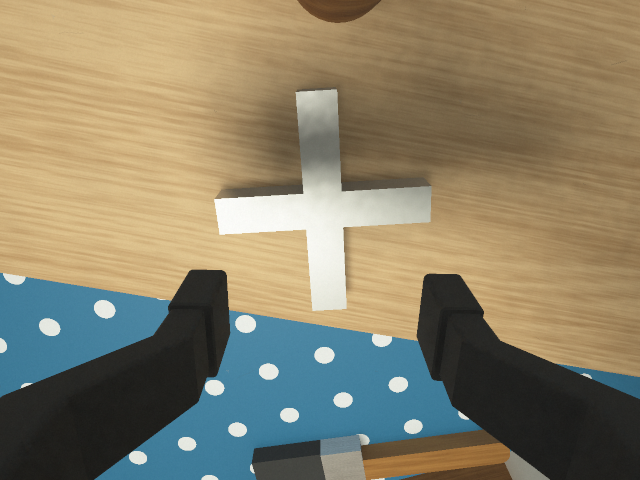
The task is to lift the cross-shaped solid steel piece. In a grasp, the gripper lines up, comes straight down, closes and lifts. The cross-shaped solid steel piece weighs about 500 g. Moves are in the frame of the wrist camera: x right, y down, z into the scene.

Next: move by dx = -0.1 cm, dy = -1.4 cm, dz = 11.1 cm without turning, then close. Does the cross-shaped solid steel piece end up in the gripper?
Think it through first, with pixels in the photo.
Open fingertips: (270, 248) and (372, 250)
Their height above the table: 0.5 cm
Way in: clear.
The fingers overlap it by 1.3 cm from their tips.
Width at the pads: 1.8 cm
Once gripped, the pads press on it head-on.
Weight: about 500 g
Center of mass: (323, 205), 2.6 cm horizontally from the middle of where it's gripped
The pads can hold that.
Answer: Yes

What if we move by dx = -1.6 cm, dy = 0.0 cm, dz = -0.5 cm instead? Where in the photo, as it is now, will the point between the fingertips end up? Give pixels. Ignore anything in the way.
(266, 308)

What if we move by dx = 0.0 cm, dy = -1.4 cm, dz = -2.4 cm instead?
(325, 259)

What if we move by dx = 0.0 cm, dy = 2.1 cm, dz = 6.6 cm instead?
(323, 332)

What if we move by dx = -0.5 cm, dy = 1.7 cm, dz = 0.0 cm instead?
(308, 364)

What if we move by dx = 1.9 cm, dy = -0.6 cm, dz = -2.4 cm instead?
(405, 293)

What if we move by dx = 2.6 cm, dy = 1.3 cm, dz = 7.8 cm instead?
(378, 308)

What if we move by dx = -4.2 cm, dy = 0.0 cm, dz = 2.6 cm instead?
(202, 294)
